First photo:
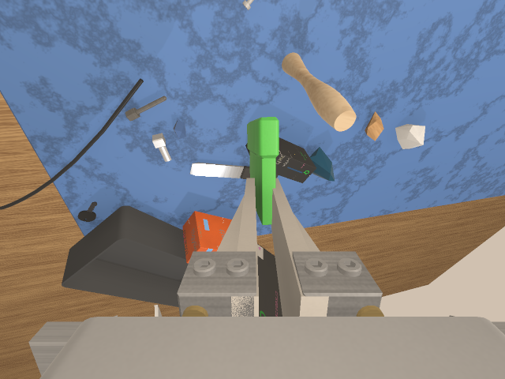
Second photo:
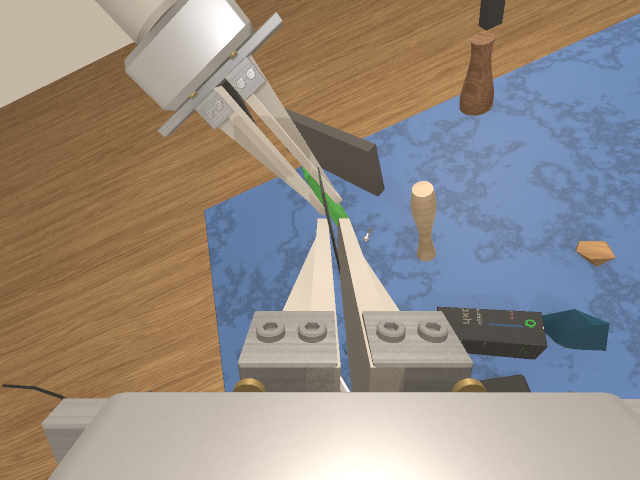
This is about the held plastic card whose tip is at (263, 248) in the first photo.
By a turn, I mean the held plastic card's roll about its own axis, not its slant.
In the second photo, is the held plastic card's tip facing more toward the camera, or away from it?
away
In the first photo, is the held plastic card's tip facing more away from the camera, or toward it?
toward
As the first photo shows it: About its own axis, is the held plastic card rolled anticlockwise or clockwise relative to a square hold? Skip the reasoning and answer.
clockwise
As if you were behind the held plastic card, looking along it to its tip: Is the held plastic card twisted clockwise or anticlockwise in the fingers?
anticlockwise
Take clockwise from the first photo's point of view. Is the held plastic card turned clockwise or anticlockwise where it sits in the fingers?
clockwise
